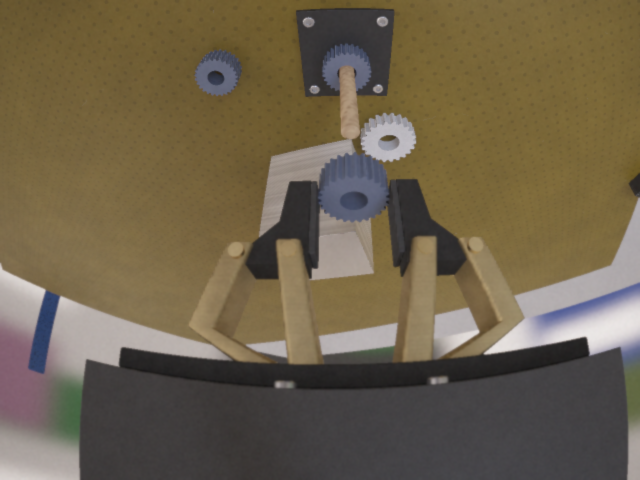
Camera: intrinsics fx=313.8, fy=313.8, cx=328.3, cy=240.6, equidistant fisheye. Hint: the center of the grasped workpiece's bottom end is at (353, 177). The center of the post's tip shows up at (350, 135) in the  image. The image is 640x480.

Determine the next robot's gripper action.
Tilt the grasped workpiece's tail end 4° farther from the camera, pivoting on its leading end. Move the grasped workpiece 3.9 mm closer to the camera. Then push it straight on.
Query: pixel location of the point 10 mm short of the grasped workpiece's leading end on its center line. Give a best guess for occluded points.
(353, 199)
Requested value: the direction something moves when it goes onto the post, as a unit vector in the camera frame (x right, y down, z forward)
[0.01, -0.87, 0.49]
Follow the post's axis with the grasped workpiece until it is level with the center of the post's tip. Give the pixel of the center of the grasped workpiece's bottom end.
(351, 142)
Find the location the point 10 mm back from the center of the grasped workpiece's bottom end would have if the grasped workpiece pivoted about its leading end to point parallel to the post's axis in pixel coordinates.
(354, 200)
